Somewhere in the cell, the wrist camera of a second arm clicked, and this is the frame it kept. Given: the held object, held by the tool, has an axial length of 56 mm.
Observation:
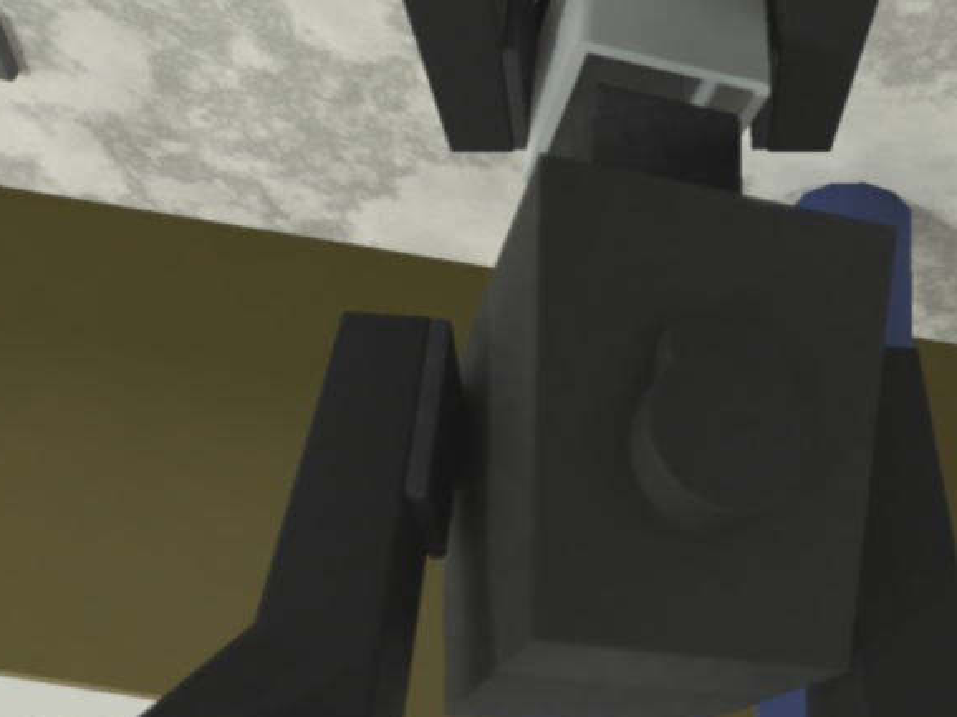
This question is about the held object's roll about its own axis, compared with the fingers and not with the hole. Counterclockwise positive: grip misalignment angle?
-13°
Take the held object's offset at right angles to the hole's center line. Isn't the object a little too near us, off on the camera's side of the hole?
Yes
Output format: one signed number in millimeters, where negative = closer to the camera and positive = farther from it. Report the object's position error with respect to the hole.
-1.1
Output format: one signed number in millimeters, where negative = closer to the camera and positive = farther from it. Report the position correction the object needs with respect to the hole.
1.1
